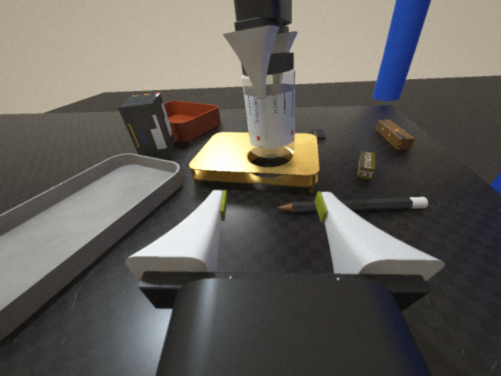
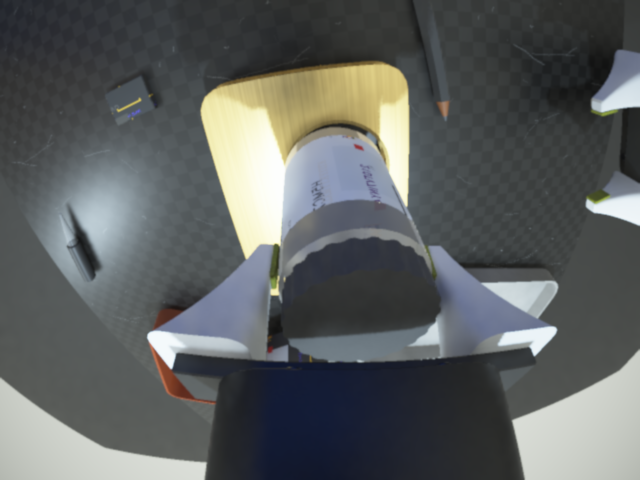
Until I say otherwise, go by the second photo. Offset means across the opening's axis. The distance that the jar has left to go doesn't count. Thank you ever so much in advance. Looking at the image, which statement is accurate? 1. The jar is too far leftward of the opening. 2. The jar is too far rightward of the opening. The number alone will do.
1

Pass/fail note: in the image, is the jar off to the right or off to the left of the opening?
Off to the left

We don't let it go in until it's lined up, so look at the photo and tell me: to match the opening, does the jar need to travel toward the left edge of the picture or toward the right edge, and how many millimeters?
Toward the right edge, 3 mm

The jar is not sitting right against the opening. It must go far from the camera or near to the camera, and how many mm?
Far from the camera, by 3 mm.

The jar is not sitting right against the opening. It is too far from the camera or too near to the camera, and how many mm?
Too near to the camera, by 3 mm.

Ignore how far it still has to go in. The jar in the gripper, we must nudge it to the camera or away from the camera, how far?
Away from the camera, 3 mm.

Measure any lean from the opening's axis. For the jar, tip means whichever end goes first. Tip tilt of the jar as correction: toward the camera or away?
As correction, the tip should be tilted 3° away from the camera.
